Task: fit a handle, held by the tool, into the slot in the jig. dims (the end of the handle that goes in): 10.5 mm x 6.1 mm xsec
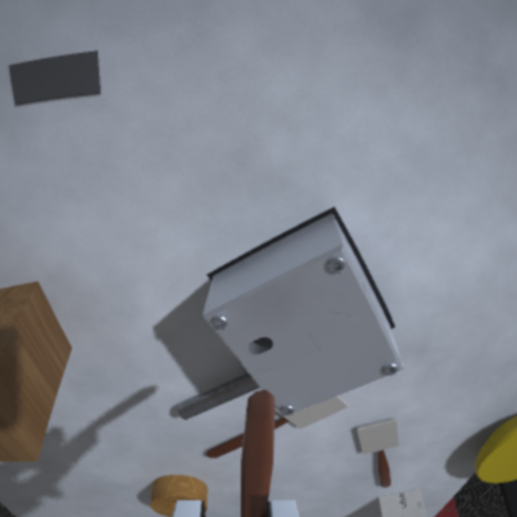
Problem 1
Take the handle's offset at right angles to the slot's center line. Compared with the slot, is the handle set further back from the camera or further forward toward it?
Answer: Further back
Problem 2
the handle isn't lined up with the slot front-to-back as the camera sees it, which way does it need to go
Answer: forward, toward the camera
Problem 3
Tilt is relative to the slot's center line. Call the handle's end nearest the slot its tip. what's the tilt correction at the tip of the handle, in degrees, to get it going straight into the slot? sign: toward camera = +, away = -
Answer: +8°
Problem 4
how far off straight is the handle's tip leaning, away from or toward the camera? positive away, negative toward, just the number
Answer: +8°
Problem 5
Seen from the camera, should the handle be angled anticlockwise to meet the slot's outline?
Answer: Yes
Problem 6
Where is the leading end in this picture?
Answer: x=261, y=394
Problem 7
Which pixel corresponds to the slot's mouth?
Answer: x=260, y=346
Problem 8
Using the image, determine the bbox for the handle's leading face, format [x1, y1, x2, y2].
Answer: [253, 389, 269, 398]
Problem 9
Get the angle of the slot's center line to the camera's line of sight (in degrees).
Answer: 37°
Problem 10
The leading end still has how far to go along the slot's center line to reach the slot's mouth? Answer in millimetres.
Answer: 28 mm
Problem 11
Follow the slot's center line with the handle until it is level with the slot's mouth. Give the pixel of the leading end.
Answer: x=264, y=349
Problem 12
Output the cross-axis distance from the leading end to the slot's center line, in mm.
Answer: 3 mm
